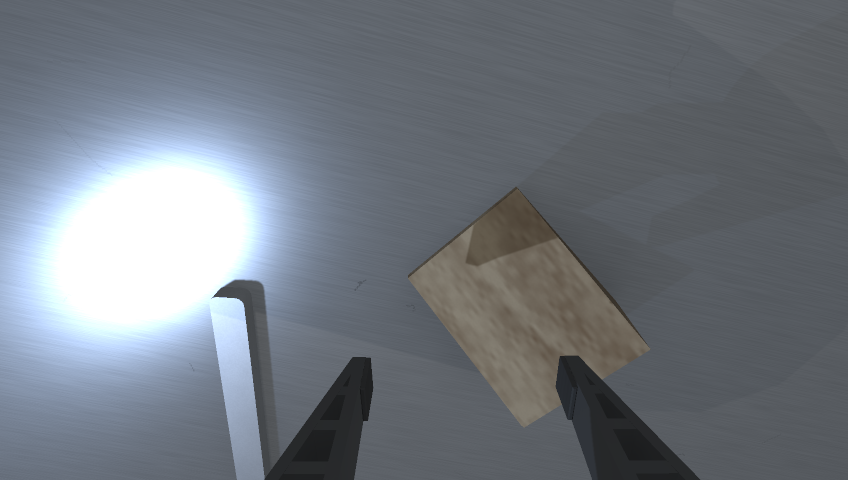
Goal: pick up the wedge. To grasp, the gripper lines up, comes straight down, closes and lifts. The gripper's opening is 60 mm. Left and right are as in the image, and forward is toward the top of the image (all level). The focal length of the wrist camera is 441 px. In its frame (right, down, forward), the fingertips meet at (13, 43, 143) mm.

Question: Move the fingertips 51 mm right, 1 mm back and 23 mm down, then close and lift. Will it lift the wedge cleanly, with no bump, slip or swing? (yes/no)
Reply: no

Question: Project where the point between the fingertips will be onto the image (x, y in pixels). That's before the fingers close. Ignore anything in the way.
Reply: (597, 331)

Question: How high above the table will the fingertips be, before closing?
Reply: 32 mm

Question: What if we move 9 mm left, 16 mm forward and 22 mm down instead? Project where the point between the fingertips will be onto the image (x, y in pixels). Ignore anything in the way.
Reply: (436, 294)

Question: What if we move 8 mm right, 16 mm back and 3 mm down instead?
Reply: (486, 402)
